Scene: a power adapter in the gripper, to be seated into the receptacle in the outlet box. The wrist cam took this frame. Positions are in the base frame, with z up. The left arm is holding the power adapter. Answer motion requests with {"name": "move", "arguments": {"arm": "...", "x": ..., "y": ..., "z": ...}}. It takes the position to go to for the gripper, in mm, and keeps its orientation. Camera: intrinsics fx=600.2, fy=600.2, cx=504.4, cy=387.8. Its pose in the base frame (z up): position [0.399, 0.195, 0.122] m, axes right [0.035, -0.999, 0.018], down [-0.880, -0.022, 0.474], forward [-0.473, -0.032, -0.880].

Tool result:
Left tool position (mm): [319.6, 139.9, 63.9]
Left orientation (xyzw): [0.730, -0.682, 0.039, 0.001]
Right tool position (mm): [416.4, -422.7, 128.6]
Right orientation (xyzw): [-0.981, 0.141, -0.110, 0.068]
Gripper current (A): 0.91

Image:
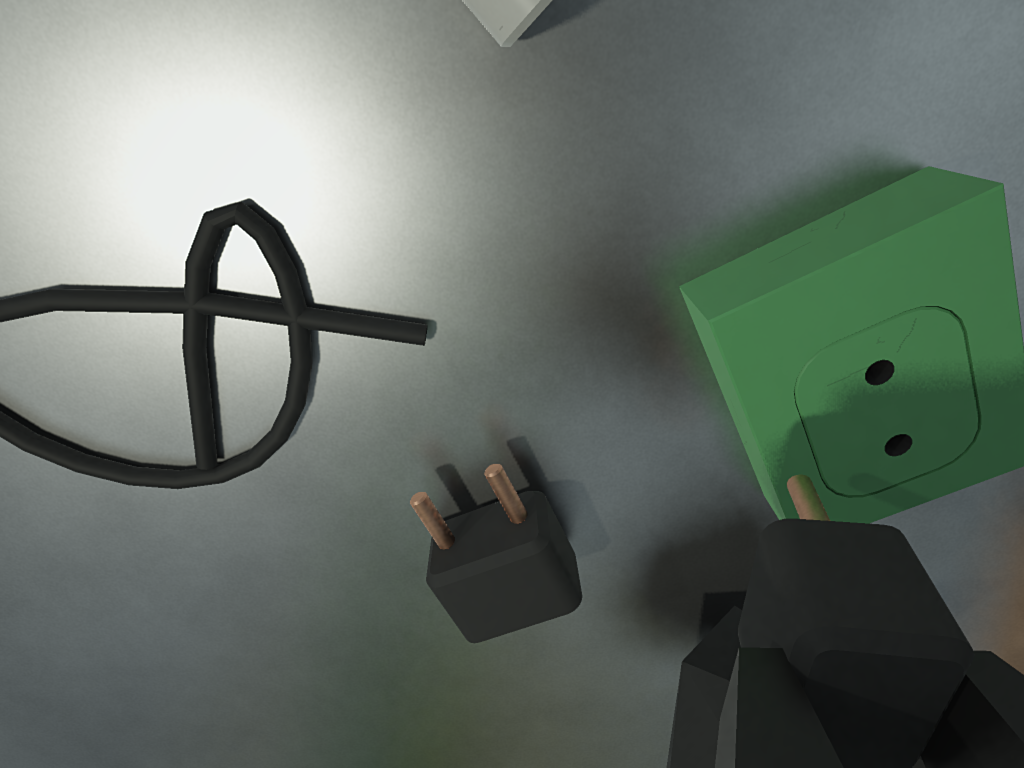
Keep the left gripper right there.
{"name": "move", "arguments": {"arm": "left", "x": 319.6, "y": 139.9, "z": 63.9}}
